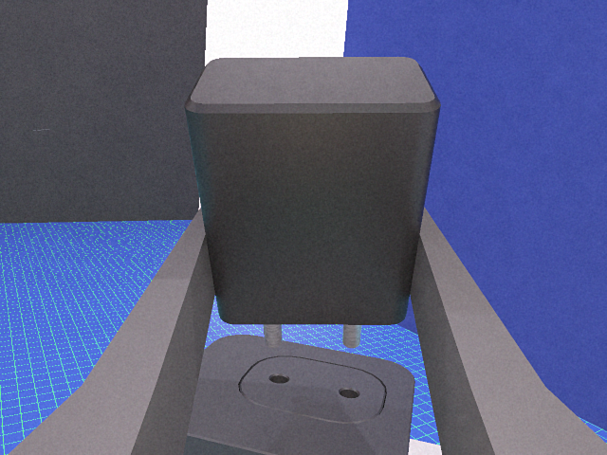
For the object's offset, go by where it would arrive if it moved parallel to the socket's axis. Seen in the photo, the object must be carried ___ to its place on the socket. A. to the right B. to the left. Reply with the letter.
A
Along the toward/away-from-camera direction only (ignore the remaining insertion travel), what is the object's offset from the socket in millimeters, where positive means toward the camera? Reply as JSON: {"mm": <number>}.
{"mm": 6.5}
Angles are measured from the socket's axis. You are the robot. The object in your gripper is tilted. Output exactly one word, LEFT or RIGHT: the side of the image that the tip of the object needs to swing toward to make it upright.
LEFT
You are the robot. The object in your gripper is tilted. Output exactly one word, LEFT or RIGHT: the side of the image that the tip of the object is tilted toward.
RIGHT
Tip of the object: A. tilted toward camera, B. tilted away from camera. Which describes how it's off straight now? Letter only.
B
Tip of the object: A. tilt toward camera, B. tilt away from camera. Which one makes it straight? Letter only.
A
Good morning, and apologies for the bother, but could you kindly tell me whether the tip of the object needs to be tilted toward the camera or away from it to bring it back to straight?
Toward
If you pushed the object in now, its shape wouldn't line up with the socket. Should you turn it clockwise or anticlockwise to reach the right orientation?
Turn it clockwise.
